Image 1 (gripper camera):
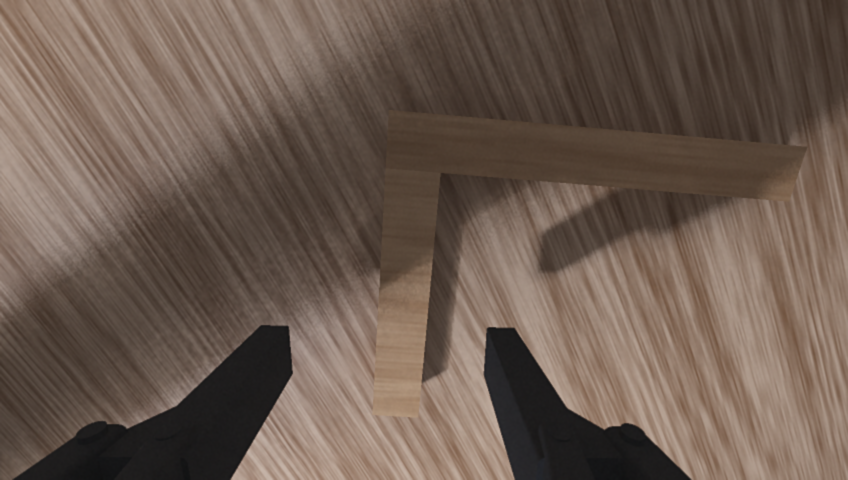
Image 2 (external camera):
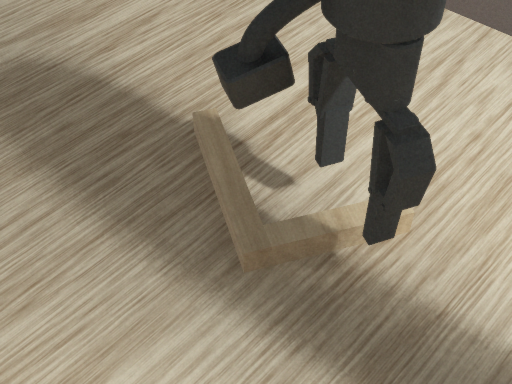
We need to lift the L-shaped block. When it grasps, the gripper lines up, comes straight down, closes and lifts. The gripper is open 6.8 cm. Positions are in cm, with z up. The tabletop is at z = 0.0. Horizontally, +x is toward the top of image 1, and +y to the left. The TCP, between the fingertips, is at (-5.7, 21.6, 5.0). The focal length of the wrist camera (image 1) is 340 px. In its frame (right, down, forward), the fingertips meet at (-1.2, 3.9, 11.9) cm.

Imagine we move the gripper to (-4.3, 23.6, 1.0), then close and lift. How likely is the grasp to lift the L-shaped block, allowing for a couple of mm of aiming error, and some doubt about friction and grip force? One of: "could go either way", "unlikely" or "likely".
could go either way
